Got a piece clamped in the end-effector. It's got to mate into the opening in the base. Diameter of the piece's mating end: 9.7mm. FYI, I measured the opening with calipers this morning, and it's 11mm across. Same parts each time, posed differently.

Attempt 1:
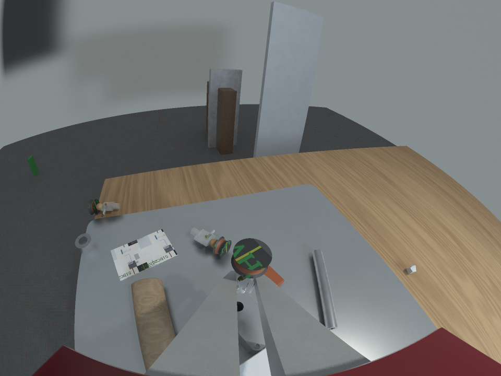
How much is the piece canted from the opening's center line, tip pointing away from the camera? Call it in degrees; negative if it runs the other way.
-1

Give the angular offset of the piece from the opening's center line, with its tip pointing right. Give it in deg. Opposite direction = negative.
-5
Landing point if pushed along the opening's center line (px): (238, 301)

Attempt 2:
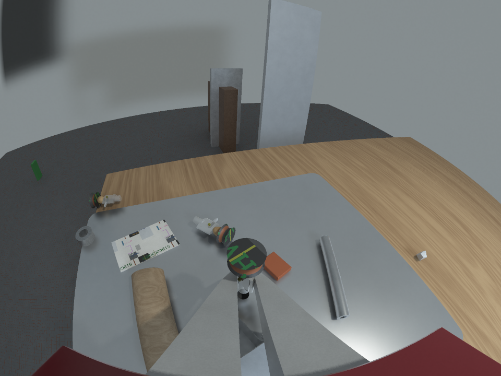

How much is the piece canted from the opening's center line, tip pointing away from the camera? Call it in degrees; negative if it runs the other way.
0

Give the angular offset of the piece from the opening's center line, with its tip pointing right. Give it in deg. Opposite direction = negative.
0
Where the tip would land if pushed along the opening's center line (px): (243, 294)
